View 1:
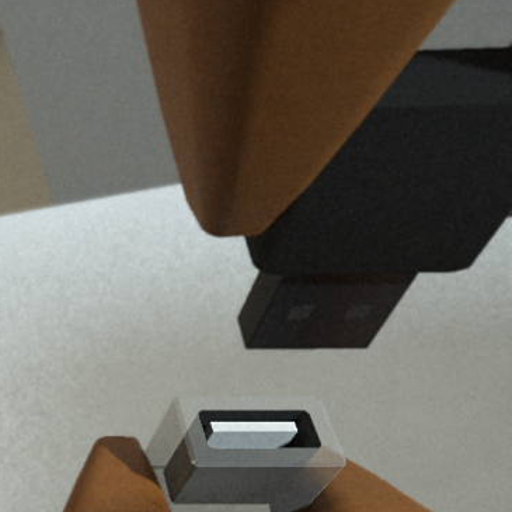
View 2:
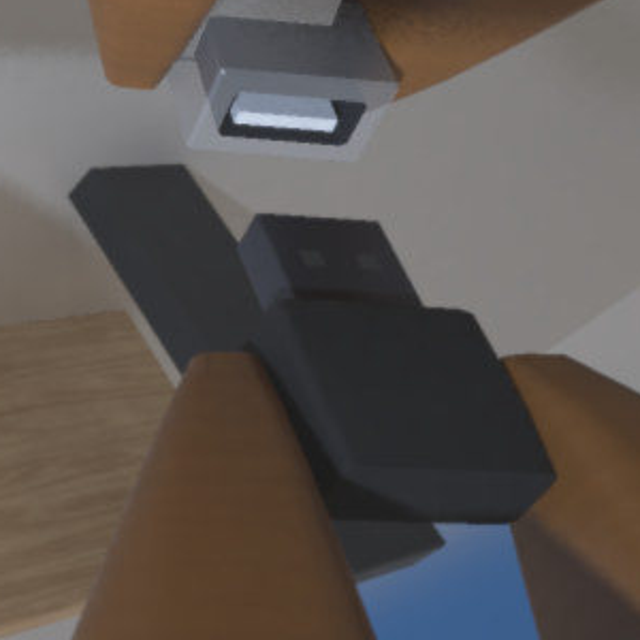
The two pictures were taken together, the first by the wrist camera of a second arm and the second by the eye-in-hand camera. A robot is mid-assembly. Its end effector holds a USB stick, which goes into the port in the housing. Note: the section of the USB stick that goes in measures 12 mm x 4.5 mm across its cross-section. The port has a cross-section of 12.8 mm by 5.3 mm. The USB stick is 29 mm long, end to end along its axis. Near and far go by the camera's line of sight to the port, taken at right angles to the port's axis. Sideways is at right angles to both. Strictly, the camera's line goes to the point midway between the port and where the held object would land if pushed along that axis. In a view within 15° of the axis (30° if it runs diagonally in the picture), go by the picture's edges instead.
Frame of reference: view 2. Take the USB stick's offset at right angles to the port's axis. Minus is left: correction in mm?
2.1 mm

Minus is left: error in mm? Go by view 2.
-2.1 mm

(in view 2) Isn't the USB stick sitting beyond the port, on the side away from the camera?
Yes

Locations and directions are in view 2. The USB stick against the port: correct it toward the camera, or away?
toward the camera

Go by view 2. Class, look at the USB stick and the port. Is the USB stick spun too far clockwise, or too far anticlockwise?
clockwise

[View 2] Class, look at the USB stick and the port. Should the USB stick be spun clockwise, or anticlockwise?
anticlockwise

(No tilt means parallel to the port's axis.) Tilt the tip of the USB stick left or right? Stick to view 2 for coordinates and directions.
Right

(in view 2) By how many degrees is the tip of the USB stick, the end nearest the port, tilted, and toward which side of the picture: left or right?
4° to the left

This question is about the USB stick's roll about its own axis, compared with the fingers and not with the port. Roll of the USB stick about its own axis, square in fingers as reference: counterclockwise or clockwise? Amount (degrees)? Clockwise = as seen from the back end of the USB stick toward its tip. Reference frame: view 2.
clockwise, 10°
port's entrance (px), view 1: [259, 428]
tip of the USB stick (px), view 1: [300, 333]
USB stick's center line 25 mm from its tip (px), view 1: [420, 123]
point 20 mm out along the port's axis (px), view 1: [350, 302]
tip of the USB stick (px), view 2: [306, 233]
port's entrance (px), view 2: [291, 119]
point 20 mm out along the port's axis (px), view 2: [348, 270]
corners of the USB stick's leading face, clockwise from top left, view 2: [255, 210], [379, 219], [355, 255], [234, 247]
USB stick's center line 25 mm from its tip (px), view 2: [413, 453]
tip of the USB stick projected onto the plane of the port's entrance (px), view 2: [276, 147]
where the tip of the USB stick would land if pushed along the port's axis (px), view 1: [252, 404]

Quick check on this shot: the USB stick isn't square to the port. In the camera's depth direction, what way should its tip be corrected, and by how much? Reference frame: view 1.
Toward the camera, 4°

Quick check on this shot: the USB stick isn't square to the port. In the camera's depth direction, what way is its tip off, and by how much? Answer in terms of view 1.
Away from the camera, 4°
